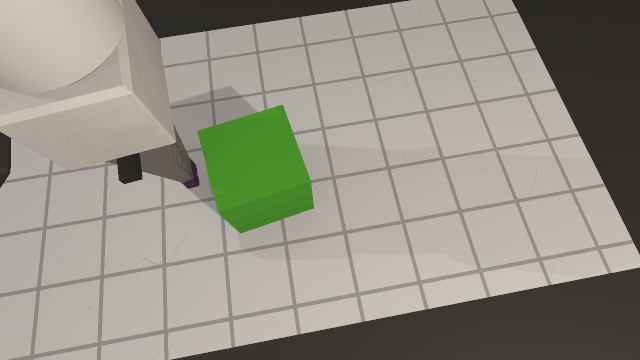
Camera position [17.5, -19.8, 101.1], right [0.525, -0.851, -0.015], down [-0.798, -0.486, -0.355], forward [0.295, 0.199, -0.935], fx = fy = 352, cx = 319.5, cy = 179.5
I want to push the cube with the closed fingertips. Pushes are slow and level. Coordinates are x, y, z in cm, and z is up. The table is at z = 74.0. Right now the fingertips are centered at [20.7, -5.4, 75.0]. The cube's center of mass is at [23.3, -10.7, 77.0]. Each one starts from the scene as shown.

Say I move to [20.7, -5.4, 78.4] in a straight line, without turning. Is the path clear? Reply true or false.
true

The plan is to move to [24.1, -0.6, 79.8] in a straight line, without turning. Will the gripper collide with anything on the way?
No.

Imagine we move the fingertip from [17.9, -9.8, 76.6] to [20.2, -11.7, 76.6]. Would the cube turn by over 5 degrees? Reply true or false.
true

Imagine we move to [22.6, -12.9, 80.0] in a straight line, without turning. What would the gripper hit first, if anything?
The cube
